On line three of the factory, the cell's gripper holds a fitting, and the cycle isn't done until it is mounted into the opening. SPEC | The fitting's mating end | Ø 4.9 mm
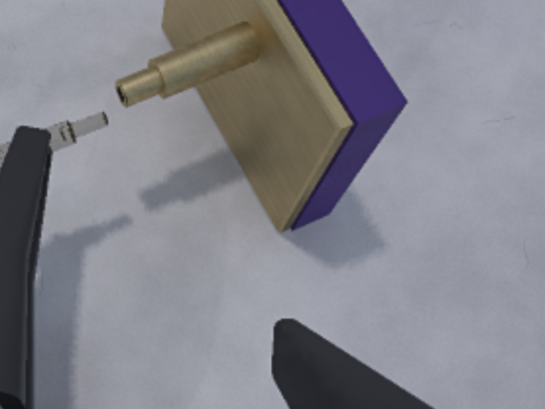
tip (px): (105, 118)
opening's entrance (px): (120, 94)
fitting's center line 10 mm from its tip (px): (77, 129)
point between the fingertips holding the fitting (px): (35, 137)
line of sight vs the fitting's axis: 76°
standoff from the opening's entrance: 7 mm
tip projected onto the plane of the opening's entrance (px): (126, 110)
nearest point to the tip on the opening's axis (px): (99, 102)
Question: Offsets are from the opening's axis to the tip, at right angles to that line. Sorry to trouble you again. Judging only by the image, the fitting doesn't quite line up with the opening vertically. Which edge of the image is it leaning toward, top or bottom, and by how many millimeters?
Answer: Bottom, 5 mm
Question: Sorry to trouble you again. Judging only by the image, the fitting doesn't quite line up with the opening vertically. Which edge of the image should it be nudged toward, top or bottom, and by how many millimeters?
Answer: Top, 5 mm
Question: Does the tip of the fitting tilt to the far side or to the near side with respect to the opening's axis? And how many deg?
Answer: Hard to tell from this view: probably between 20° to the near side and 11° to the far side. A closer look or another angle would help.
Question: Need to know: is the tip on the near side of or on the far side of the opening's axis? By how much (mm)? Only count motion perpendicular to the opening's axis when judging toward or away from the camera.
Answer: Hard to tell from this view: probably between 6 mm to the near side and 6 mm to the far side. A closer look or another angle would help.
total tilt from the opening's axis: 2°
